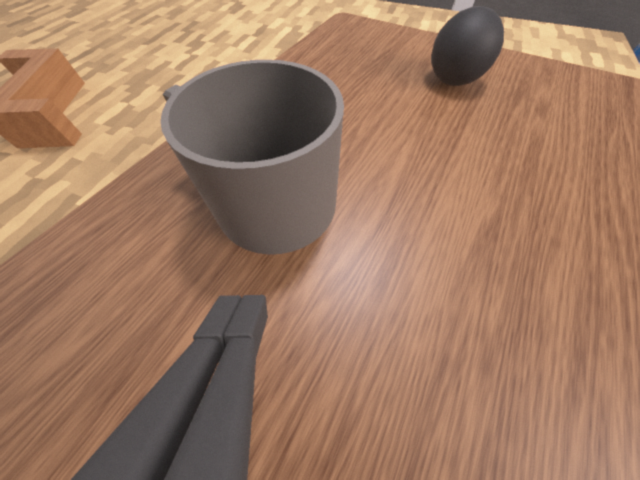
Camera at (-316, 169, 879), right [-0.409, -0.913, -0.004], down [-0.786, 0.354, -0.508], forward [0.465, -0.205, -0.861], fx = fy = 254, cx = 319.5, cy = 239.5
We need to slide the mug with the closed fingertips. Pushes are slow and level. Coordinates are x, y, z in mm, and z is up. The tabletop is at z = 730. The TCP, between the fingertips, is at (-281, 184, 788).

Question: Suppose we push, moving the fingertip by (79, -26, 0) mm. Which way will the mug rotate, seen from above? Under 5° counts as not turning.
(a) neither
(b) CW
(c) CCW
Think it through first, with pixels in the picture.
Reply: The push goes from (243, 307) to (250, 150).
In the picture, it goes mostly up.
The center of mass is at (263, 168). Projected to the push's height, it's at (253, 131).
The push's line passes through the center of mass.
Pushing up, through the center of mass, slides it with almost no turn.
Answer: a
